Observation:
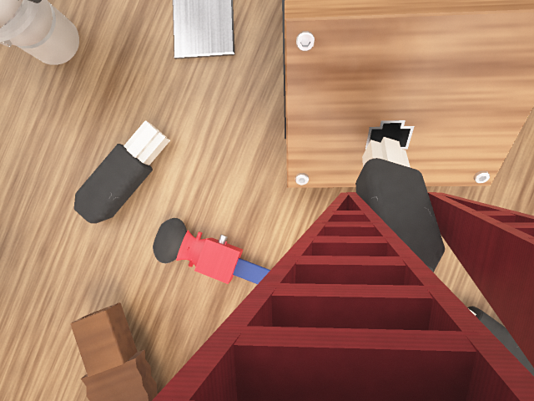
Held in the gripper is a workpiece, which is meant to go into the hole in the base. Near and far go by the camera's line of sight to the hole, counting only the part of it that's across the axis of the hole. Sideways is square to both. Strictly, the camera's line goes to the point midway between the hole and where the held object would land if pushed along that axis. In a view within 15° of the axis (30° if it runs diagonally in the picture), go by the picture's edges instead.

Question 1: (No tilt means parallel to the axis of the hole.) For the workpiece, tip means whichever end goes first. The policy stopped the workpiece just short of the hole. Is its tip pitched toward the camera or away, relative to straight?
Its tip is pitched away from the camera.

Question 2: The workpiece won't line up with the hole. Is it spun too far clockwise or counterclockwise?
It's spun 16° too far clockwise.

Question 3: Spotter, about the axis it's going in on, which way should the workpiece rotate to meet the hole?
Counterclockwise

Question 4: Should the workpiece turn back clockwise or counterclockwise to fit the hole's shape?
counterclockwise

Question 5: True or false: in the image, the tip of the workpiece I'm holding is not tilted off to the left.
True

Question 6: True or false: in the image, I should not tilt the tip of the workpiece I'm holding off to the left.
False

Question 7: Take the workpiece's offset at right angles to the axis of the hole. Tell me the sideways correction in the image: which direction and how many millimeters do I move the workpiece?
Right, 3.0 mm

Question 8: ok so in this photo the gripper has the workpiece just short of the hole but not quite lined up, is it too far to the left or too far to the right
too far to the left

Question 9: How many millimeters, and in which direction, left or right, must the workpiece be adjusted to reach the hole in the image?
3.0 mm, right
